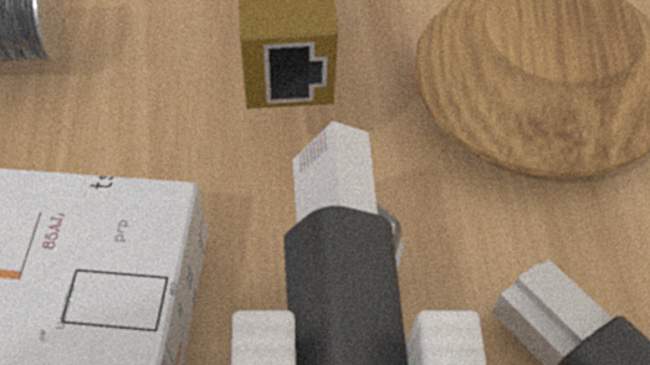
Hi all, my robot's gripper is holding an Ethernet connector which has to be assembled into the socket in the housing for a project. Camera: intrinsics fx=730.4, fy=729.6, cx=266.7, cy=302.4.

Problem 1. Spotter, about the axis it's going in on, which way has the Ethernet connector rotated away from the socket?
Clockwise
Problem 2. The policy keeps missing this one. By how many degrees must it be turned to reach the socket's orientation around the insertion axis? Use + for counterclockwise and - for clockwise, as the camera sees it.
31°
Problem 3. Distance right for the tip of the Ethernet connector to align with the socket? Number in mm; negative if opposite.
-5.5
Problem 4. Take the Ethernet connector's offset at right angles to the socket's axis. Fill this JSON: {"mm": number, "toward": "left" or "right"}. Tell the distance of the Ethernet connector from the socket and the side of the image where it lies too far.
{"mm": 5.5, "toward": "right"}
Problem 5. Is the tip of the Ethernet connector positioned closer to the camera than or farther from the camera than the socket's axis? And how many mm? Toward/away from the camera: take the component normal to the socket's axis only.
1.6 mm closer
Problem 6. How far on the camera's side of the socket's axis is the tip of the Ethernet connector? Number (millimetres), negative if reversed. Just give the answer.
1.6
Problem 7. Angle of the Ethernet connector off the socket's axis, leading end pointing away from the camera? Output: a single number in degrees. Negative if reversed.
-7
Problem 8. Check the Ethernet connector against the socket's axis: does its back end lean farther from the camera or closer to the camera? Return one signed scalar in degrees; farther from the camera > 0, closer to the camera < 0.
7
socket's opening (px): (289, 74)
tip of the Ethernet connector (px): (329, 145)
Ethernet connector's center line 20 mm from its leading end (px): (339, 259)
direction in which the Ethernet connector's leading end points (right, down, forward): [-0.04, -0.93, 0.37]
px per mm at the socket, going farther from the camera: 4.3
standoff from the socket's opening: 17.9 mm
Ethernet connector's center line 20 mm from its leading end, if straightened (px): (340, 251)
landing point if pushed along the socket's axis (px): (321, 63)
